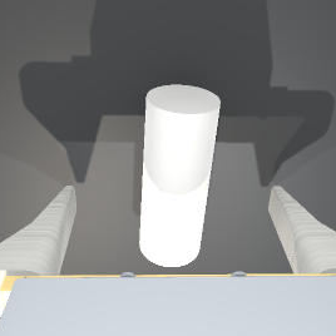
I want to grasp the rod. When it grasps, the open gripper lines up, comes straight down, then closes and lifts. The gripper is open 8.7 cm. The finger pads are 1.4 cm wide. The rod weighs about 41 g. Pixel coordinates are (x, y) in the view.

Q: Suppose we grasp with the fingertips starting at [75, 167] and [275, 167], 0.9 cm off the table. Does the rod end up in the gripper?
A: Yes.
